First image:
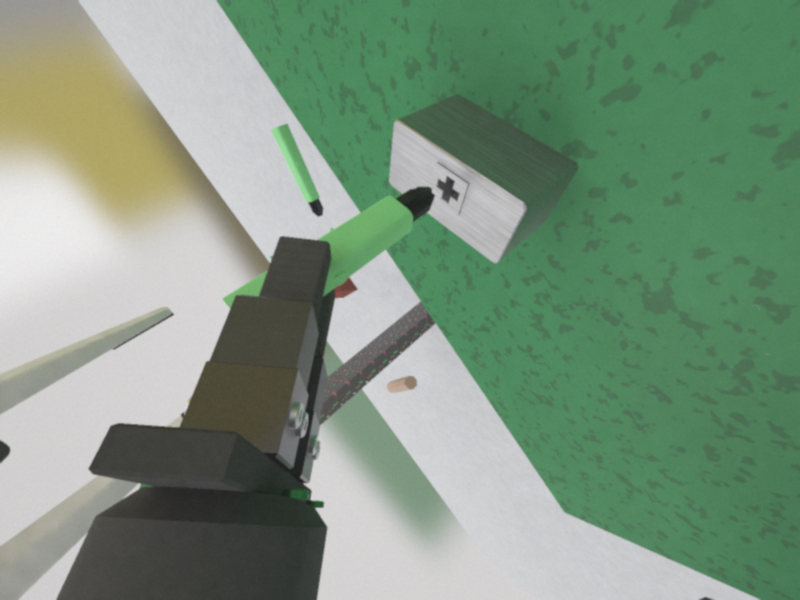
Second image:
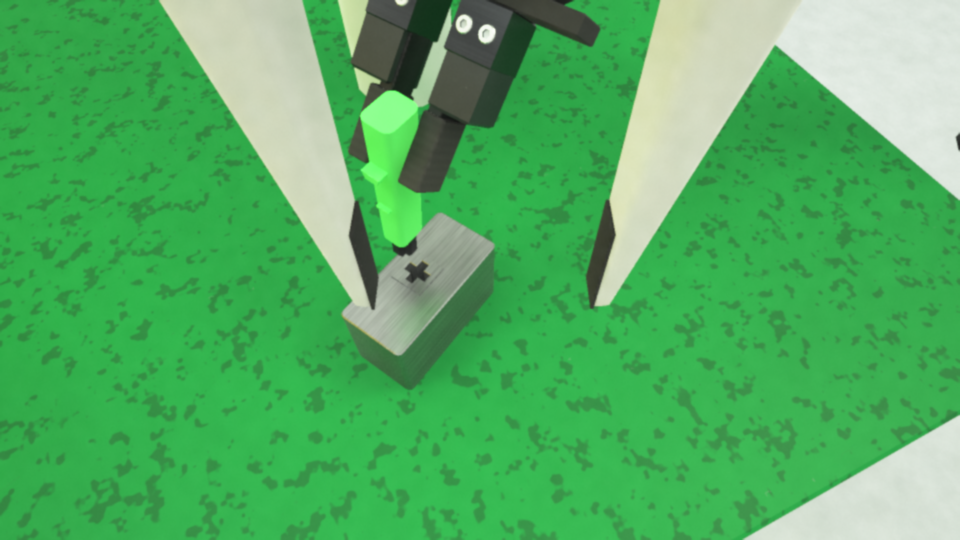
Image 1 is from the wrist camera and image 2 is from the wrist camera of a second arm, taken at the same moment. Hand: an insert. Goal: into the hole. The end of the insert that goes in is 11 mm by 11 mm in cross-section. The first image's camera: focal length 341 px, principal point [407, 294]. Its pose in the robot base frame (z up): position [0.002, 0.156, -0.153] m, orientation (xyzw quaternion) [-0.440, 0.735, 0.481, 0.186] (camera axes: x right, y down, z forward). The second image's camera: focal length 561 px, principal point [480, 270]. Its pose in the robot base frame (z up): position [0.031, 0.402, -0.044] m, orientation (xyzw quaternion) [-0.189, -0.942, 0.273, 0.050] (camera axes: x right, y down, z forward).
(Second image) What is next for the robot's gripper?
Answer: Swing the insert's tail end 3° to the left and 4° further from the camera, pivoting on its tip. Move the insert 3 mm to the right and 3 mm nearer to the camera. Then push it straight in.
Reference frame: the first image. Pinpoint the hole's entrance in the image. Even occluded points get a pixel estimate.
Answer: [447, 190]
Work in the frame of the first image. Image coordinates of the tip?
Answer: [430, 192]
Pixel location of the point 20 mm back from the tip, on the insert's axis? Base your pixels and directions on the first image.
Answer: [393, 217]
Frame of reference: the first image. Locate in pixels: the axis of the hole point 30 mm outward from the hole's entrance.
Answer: [397, 221]
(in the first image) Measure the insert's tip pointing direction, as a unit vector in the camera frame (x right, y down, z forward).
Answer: [0.71, -0.58, 0.39]
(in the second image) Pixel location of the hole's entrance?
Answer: [416, 271]
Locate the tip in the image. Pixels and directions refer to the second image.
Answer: [405, 251]
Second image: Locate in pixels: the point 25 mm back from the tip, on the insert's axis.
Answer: [401, 219]
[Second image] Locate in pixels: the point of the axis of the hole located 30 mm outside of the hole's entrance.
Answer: [409, 232]
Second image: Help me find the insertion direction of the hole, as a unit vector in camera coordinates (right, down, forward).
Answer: [0.01, 0.53, 0.85]
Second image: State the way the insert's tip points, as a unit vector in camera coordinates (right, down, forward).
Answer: [-0.06, 0.48, 0.88]
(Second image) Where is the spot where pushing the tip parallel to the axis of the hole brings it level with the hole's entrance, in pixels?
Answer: [408, 266]
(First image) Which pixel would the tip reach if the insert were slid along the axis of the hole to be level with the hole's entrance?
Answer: [449, 181]
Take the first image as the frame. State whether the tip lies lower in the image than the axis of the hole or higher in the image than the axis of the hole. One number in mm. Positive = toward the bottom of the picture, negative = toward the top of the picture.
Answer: -3
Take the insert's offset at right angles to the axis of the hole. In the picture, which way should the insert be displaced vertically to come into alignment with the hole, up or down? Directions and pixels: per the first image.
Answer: Down
